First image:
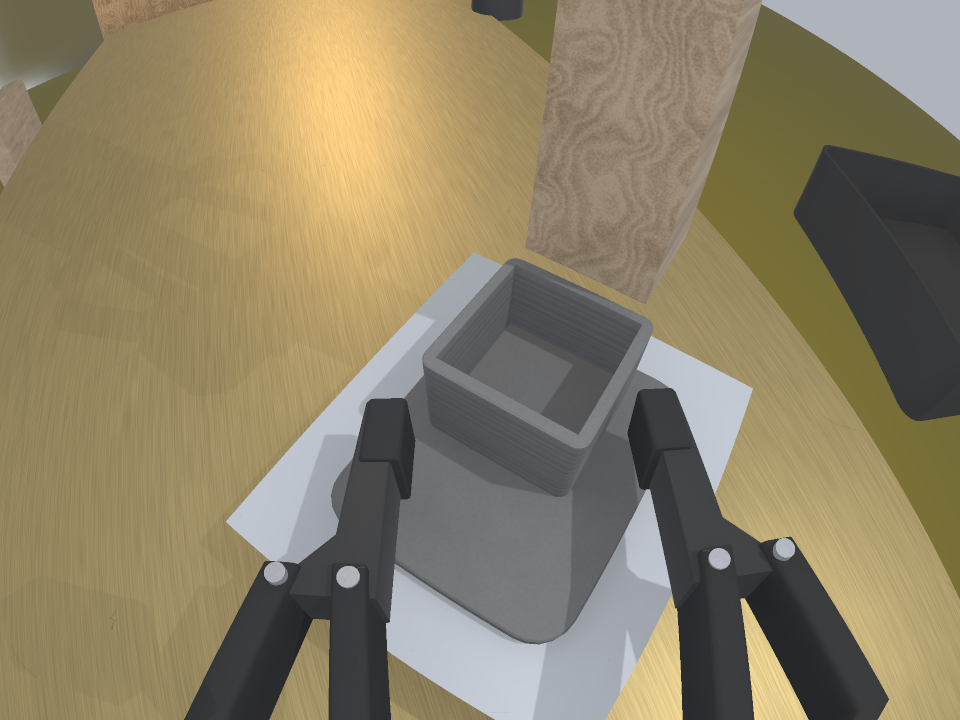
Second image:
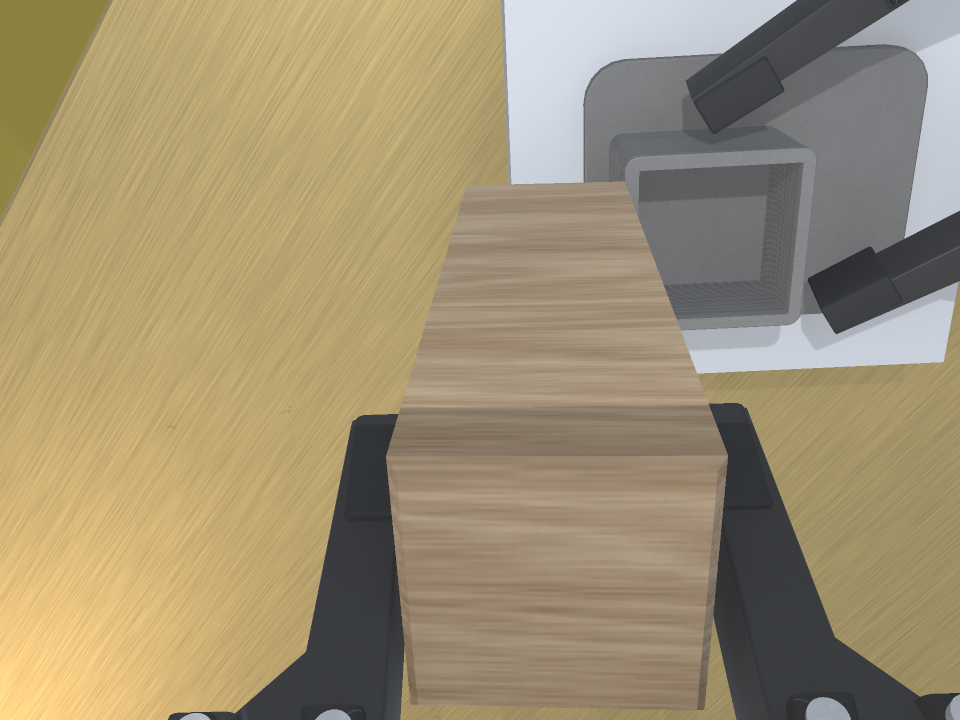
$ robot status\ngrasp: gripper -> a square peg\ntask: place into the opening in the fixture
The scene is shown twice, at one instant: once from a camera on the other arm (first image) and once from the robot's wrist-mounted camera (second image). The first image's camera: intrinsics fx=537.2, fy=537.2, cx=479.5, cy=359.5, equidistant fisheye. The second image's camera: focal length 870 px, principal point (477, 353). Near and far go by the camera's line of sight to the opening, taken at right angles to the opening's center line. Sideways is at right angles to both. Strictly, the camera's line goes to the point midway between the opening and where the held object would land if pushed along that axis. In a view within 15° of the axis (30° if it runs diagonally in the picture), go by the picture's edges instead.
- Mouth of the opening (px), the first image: (544, 339)
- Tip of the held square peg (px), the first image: (609, 244)
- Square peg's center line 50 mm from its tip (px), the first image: (649, 88)
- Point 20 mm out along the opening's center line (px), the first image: (554, 283)
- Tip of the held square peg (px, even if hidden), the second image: (545, 256)
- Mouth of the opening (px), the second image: (716, 245)
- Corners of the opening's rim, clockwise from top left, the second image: (639, 171), (803, 162), (788, 314), (635, 321)
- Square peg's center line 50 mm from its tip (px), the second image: (548, 340)
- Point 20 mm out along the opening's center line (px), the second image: (738, 272)
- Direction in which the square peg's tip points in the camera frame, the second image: [0.06, -0.42, 0.91]
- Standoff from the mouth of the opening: 1.1 mm
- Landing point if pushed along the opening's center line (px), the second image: (545, 255)
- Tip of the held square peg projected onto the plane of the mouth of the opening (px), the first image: (608, 247)
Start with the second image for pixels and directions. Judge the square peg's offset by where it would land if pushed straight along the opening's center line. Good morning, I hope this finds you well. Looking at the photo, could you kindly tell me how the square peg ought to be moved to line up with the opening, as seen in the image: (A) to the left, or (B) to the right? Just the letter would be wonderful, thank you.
B
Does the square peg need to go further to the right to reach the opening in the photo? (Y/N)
Y
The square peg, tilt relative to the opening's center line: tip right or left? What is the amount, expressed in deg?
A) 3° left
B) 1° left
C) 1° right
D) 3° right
D
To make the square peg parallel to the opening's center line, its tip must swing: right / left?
Left
